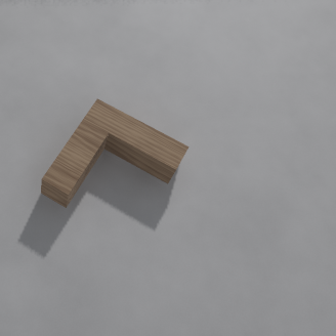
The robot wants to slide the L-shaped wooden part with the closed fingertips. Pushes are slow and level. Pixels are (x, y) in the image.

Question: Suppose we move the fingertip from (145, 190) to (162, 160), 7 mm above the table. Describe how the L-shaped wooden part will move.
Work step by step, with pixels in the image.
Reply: In the image, it goes mostly up.
The center of mass is at (107, 150).
The push's line passes right of the center of mass.
Pushing up, right of the center of mass, turns it counterclockwise.
Answer: It slides, and turns counterclockwise by about 25° (seen from above).
